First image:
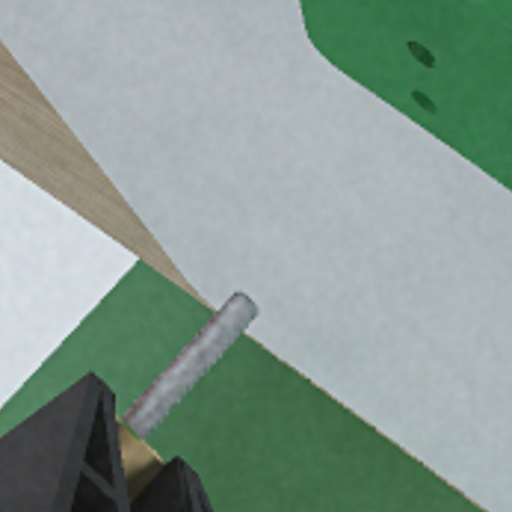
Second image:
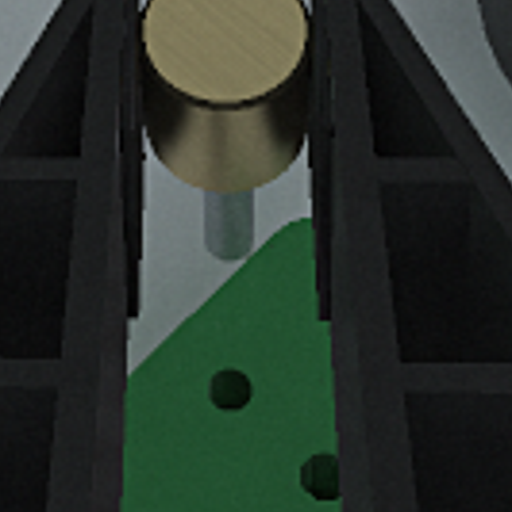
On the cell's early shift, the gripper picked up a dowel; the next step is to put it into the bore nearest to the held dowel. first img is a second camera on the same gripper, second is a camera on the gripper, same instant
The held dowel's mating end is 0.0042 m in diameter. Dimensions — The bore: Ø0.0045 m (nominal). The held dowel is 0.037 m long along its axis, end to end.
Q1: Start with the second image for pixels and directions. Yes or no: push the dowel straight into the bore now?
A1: Yes. It's lined up and straight, so slide it straight in.
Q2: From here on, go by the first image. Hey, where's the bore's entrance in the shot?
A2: (424, 101)
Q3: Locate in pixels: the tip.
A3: (249, 300)
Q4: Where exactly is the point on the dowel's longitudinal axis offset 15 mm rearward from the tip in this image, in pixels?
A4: (172, 385)
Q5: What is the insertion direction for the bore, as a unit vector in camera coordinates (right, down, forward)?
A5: [0.68, -0.73, 0.01]
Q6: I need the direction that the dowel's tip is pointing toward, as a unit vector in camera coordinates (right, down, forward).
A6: [0.68, -0.73, 0.01]
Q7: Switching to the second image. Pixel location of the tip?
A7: (228, 241)
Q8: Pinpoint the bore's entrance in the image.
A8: (229, 390)
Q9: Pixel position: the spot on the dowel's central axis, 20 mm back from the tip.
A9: (226, 138)
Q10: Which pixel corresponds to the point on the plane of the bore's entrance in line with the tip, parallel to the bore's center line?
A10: (230, 390)
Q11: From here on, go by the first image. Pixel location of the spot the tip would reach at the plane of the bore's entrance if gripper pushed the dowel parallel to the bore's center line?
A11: (424, 101)
